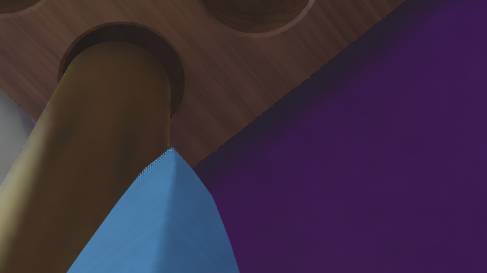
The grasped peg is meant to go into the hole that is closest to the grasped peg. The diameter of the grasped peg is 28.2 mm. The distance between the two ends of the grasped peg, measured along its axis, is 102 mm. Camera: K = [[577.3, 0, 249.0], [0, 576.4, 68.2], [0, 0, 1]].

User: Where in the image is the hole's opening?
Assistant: (123, 83)
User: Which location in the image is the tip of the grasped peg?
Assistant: (117, 89)
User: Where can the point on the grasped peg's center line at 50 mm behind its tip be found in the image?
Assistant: (91, 184)
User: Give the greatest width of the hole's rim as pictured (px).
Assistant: 124 px
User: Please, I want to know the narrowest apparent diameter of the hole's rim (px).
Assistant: 113 px
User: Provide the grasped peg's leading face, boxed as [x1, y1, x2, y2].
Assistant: [71, 46, 162, 130]
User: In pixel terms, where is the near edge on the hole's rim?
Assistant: (138, 27)
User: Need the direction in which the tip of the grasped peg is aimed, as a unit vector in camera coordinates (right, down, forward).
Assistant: [-0.12, -0.32, 0.94]
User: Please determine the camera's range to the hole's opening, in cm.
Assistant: 15.9 cm
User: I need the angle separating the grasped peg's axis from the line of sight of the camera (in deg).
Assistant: 21 degrees
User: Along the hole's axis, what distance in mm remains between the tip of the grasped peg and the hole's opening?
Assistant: 1 mm
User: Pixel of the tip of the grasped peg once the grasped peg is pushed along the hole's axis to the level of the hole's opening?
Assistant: (117, 88)
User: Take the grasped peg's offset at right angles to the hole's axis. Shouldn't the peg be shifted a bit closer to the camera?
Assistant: Yes
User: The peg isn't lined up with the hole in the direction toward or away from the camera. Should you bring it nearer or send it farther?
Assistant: Nearer
